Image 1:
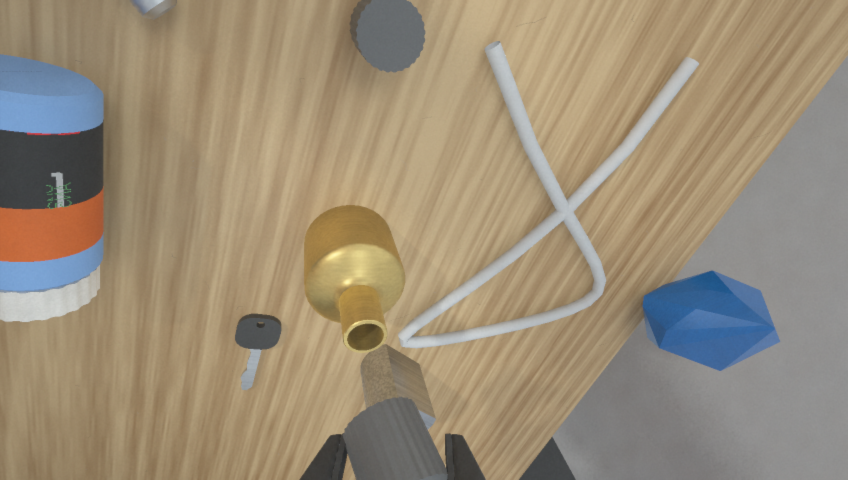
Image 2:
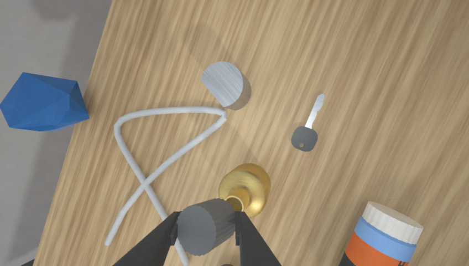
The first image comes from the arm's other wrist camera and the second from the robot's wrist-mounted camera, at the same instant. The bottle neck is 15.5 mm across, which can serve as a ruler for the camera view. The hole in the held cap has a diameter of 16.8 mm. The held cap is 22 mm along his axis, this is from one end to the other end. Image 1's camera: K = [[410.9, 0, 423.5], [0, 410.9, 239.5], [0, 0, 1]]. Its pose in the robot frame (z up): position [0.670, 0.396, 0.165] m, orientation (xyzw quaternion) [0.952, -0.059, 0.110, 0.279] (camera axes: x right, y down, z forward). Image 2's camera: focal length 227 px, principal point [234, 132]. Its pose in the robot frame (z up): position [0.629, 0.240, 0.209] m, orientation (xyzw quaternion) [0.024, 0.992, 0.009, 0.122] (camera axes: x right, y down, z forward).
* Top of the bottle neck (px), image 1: [365, 337]
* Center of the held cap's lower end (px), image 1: [380, 421]
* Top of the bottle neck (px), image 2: [233, 206]
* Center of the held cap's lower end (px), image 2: [218, 219]
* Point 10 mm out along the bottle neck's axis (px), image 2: [229, 212]
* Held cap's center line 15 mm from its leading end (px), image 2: [203, 226]
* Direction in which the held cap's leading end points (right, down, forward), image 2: [0.43, 0.11, 0.90]
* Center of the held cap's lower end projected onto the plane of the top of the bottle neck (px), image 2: [232, 201]
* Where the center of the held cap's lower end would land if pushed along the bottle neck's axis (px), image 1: [366, 344]
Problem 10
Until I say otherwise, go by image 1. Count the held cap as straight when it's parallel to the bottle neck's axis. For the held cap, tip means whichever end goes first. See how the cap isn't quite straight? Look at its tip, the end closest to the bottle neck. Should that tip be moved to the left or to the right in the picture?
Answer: Right
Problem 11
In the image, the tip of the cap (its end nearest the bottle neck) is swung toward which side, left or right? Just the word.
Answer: left
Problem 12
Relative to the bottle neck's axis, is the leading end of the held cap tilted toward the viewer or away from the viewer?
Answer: Toward
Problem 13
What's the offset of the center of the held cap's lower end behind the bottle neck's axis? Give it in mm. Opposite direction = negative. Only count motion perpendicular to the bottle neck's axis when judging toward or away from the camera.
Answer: 4
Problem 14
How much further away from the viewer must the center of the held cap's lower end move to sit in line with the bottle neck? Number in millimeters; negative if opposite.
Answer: -4
